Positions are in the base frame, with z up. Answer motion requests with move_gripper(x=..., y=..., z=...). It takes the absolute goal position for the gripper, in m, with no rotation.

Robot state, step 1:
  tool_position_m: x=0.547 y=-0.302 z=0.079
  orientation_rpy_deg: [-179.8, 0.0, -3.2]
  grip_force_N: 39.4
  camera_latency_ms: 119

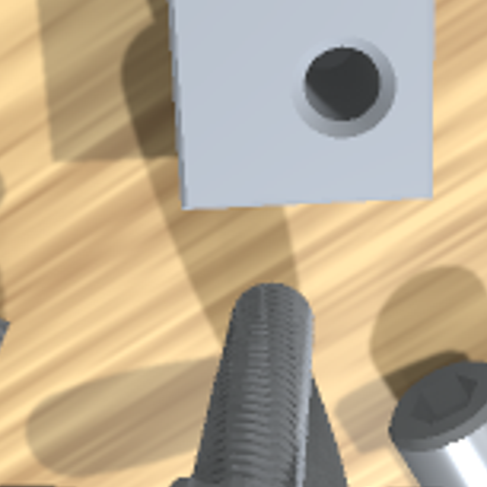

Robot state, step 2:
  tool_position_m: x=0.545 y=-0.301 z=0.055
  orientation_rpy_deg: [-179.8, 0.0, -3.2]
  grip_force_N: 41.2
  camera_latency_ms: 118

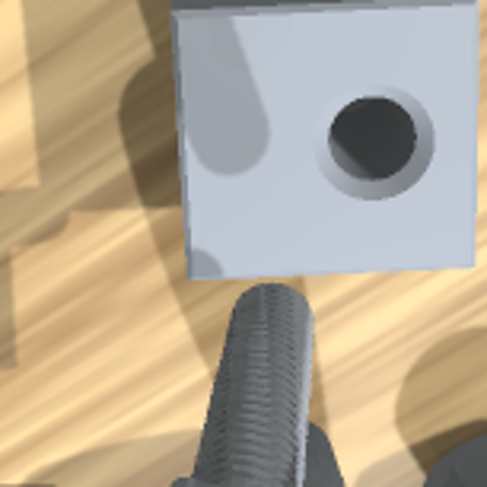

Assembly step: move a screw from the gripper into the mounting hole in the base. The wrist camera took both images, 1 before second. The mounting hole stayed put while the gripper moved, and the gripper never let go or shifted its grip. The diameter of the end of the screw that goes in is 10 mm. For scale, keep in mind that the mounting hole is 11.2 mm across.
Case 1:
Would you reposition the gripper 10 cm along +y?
move_gripper(x=0.545, y=-0.201, z=0.055)
